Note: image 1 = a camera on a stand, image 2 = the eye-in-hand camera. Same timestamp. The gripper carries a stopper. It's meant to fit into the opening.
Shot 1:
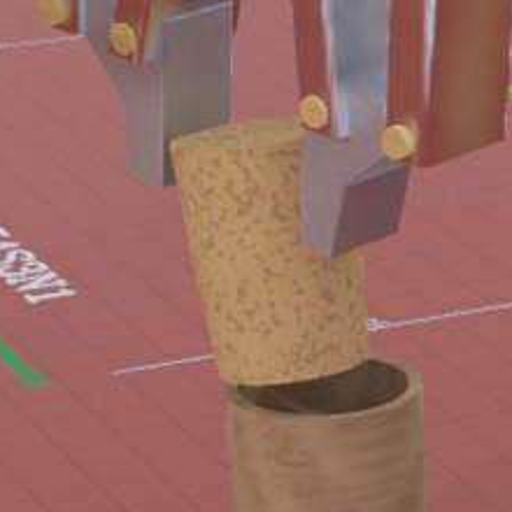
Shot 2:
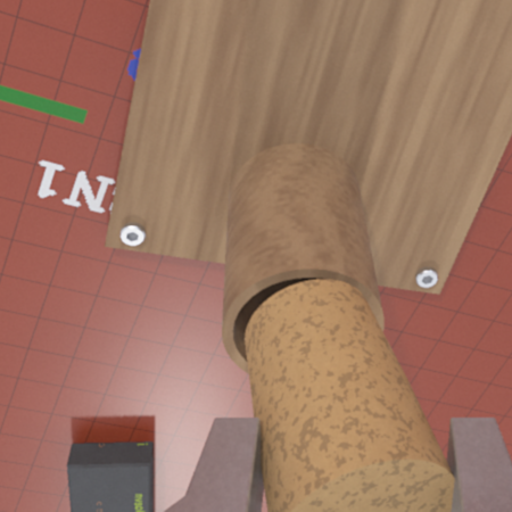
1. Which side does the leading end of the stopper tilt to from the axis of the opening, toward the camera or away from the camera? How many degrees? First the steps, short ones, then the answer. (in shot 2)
If it were straight, the stopper would be seen about 47° from end-on
It's seen about 49° from end-on
Its back end leans 49 - 47 = 2° away from the camera, so its leading end points toward the camera
So: toward, 2°

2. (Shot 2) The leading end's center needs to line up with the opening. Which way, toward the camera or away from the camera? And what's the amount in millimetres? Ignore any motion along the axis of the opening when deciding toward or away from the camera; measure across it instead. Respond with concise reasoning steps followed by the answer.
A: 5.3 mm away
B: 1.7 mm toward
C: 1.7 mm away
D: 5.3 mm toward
Shot 2: leading end at [308, 327], opening at [303, 330]
Shot 1: leading end at [294, 365], opening at [324, 384]
Let g be the gap along the axis, d the offset away from shot 2's camera, and s the offset to the right in shot 2
s ≈ 0.8 mm
In shot 2 it looks -0.4 mm out along the axis: 0.73 g + 0.68 d = -0.4
In shot 1 it looks -4.2 mm across the axis (right is positive): 0.68 d - 0.74 s = -4.2
Solving: g = 4.4 mm, d = -5.3 mm
So: A

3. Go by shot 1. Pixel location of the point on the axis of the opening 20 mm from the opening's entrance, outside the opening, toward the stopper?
[319, 256]

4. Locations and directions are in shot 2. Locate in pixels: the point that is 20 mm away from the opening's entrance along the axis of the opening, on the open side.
[310, 428]

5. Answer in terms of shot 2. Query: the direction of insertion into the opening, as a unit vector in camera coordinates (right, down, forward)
[-0.11, -0.48, 0.87]

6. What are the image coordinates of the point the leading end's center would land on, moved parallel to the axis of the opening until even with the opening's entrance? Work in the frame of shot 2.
[306, 308]

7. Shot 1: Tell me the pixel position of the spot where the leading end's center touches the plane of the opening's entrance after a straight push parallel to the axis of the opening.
[295, 393]
